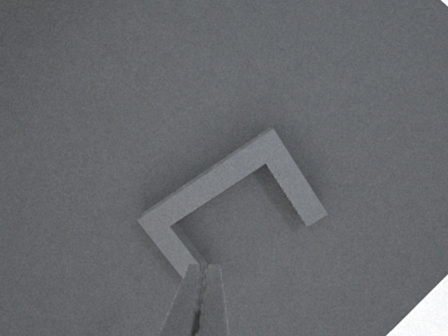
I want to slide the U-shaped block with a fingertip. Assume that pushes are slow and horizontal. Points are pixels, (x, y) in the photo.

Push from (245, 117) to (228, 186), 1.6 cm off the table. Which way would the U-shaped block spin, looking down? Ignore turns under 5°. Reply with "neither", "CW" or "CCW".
CW
